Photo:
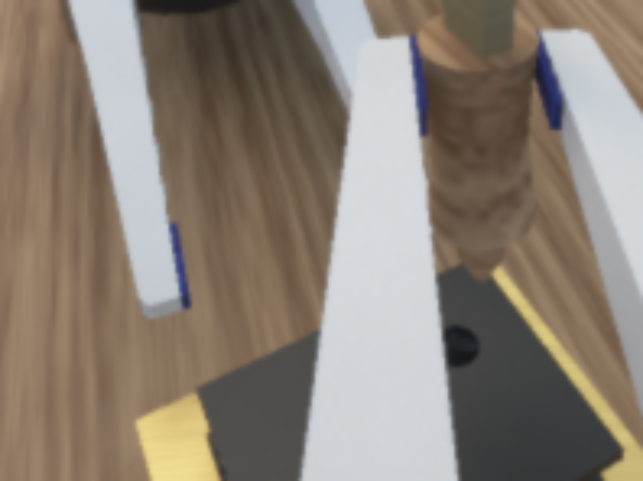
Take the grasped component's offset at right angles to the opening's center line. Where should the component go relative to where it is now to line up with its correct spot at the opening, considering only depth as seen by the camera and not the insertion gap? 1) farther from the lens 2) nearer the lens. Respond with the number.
1
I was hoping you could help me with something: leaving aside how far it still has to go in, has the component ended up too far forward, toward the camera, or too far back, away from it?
forward
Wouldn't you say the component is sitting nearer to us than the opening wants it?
Yes
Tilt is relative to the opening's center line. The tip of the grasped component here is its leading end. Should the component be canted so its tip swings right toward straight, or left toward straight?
Left
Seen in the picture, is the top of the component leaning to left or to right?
left
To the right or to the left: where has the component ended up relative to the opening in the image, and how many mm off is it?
To the right, 3 mm
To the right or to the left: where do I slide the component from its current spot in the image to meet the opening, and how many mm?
To the left, 3 mm
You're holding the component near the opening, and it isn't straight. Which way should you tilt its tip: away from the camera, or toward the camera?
away
